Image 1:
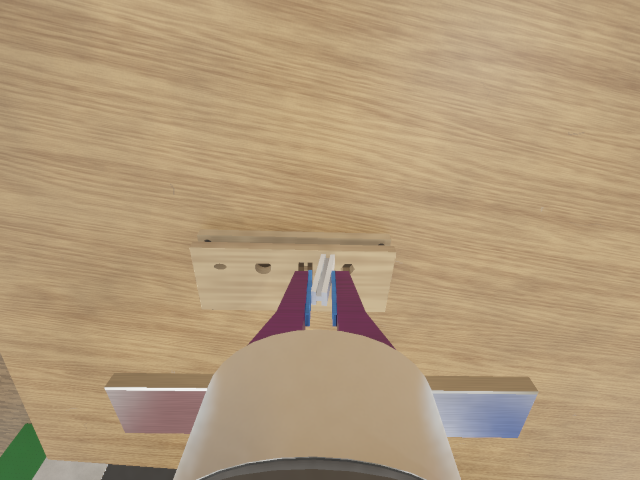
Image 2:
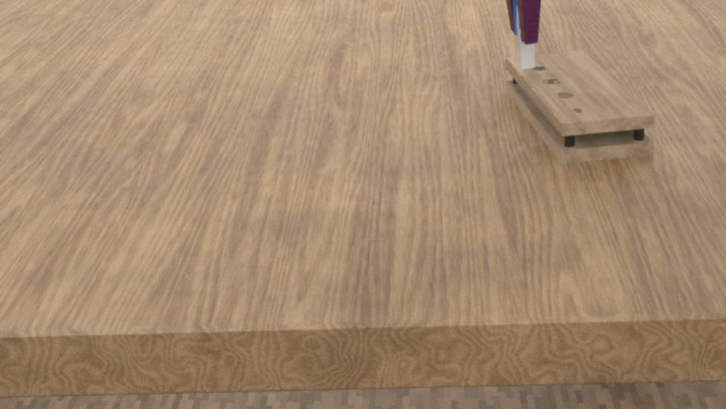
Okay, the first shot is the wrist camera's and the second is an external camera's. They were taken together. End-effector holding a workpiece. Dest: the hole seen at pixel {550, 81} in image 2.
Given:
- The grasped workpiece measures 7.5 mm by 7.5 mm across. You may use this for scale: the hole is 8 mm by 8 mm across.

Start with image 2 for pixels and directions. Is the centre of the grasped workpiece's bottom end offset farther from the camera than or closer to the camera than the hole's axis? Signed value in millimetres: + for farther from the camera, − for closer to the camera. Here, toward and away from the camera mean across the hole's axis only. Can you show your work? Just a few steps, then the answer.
Image 2: tip at (526, 65), hole at (550, 81)
Image 1: tip at (328, 260), hole at (305, 268)
Let g be the gap along the axis, d the offset away from image 2's camera, and s the offset to the right in image 2
s ≈ -13.2 mm
In image 2 it looks 8.6 mm out along the axis: 0.95 g + 0.3 d = 8.6
In image 1 it looks 12.1 mm across the axis (right is positive): 0.97 d - 0.26 s = 12.1
Solving: g = 6.2 mm, d = 8.9 mm
Final answer: 8.9
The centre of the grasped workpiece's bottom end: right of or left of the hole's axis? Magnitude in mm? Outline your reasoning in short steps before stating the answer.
Tip at (526, 65), hole at (550, 81)
Gap along the axis ≈ 6.2 mm
Pushed straight in, it lands at (525, 76)
Its miss has a component of 24.8 px left
Scale that way ≈ 1.88 px/mm
Offset = 24.8 / 1.88 = 13.2 mm
Final answer: left, 13.2 mm
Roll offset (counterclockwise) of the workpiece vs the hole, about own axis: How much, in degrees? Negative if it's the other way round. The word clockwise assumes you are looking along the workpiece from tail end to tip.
3
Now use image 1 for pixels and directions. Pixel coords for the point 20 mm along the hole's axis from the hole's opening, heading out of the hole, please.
(304, 290)
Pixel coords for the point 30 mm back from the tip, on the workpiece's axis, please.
(320, 293)
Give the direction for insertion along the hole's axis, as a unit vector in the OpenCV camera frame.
[-0.02, -0.52, 0.86]
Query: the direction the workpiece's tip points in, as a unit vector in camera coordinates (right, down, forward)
[0.15, -0.46, 0.88]
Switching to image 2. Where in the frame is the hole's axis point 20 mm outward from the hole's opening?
(551, 45)
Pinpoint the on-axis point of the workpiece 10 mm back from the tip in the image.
(525, 48)
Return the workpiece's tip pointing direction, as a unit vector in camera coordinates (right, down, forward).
[0.09, 0.83, 0.55]
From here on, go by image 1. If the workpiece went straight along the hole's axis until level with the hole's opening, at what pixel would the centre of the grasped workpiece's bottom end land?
(327, 253)
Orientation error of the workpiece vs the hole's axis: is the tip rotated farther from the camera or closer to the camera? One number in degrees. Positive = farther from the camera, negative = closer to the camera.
4
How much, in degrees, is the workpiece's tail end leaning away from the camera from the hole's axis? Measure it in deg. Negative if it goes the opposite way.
-4
